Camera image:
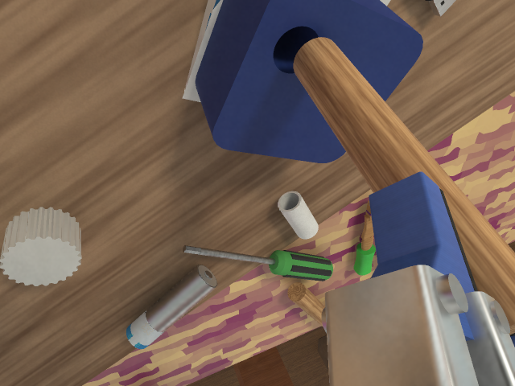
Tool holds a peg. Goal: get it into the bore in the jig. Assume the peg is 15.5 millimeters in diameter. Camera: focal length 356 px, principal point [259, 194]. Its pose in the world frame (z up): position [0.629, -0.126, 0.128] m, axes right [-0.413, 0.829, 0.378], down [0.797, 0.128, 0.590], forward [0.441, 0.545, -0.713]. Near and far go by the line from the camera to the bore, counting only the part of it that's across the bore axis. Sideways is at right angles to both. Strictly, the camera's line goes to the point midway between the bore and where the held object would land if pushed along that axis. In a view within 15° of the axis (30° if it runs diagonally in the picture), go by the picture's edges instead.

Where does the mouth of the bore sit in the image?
[296, 51]

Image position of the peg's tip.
[315, 60]

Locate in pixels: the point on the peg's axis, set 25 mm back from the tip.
[349, 105]

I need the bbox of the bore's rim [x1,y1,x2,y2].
[273, 26, 319, 73]

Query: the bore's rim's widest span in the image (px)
52

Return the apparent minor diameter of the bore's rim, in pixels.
40

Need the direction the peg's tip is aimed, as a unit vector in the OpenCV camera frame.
[-0.30, -0.75, 0.60]

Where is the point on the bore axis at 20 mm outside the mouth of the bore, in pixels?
[320, 85]

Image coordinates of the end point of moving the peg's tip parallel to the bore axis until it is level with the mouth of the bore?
[309, 53]

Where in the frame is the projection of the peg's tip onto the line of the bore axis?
[301, 58]

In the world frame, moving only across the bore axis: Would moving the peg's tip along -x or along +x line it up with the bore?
+x

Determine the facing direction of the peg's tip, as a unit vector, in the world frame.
[-0.21, -0.01, -0.98]

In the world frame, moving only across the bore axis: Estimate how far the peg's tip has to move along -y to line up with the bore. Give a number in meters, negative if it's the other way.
0.005

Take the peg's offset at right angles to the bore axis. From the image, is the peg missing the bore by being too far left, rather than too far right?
No

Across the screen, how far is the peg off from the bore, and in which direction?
3 mm to the right

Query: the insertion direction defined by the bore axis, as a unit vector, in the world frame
[-0.21, -0.02, -0.98]

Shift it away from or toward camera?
Toward

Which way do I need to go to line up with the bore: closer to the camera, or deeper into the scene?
Closer to the camera.
